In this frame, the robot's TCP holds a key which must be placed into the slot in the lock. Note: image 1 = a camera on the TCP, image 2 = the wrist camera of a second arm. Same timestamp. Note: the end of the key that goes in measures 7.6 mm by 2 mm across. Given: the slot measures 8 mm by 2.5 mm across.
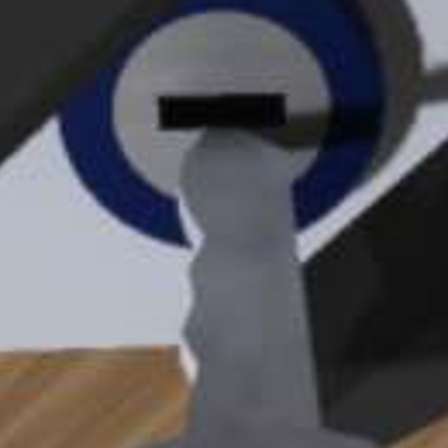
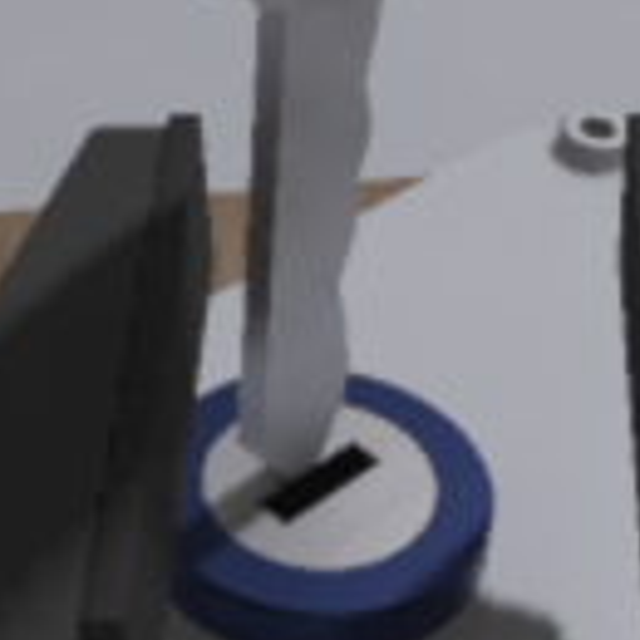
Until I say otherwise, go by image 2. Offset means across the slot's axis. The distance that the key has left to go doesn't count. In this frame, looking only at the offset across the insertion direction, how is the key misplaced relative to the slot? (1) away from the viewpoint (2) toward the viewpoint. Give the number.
1
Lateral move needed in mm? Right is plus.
1.6 mm
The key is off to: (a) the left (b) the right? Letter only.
a
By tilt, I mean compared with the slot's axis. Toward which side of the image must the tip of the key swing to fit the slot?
Left
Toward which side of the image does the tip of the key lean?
Right
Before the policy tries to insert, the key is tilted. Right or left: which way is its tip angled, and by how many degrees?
Right, 2 degrees
